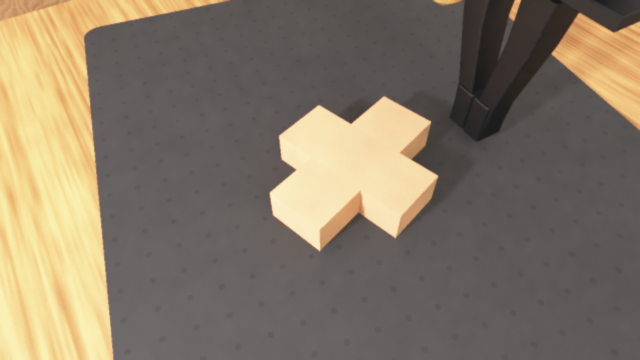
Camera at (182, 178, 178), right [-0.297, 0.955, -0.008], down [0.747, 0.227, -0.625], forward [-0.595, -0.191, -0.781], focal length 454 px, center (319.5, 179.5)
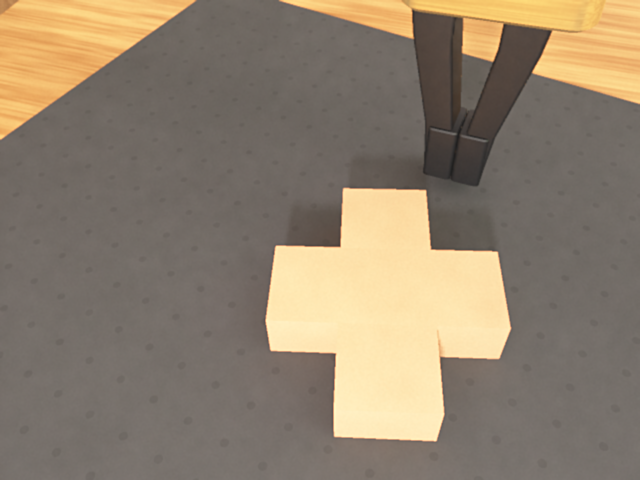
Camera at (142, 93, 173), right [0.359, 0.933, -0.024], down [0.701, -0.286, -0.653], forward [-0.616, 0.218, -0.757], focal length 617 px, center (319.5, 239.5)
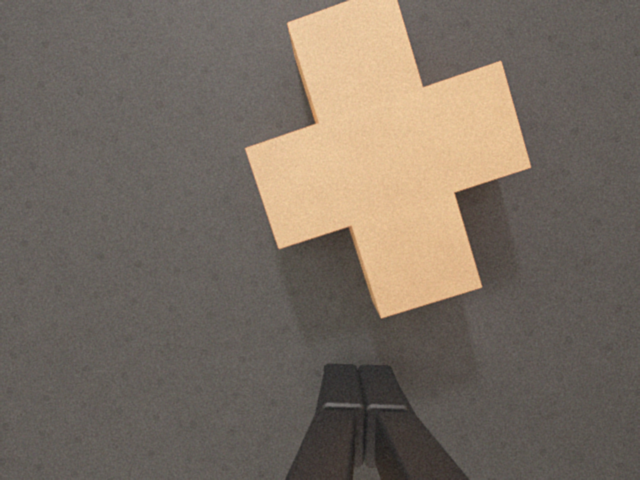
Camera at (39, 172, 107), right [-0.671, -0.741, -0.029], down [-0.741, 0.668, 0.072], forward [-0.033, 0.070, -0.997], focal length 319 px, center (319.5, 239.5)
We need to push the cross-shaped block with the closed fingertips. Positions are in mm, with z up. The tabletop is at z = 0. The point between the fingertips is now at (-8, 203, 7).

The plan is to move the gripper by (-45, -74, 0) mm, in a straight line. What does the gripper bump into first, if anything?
Nothing
